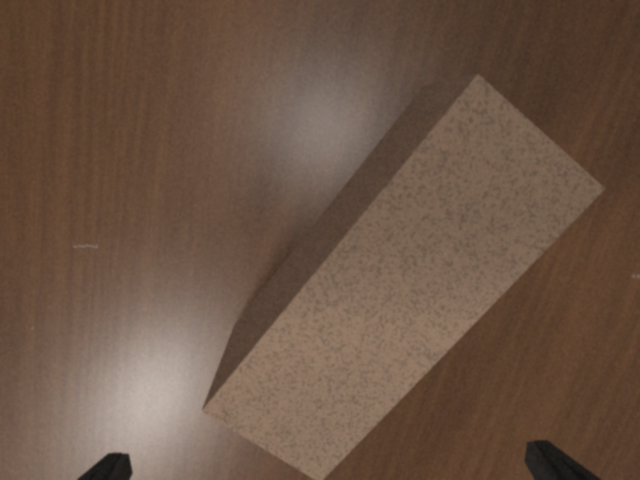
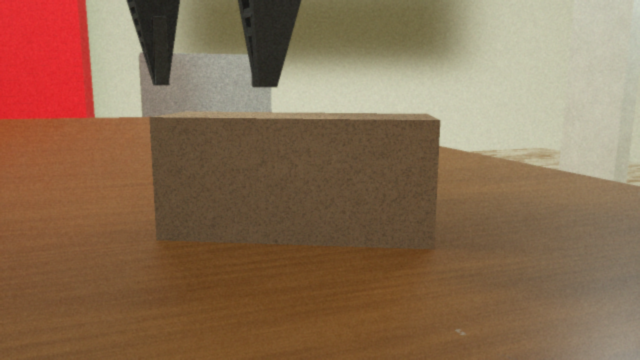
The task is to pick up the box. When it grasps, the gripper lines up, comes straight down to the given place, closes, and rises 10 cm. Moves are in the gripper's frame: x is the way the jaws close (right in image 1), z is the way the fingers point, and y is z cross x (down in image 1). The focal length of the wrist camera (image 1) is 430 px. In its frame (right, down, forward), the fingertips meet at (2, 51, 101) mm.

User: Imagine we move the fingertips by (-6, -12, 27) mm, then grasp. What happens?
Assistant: It's held firmly, and lifts cleanly.
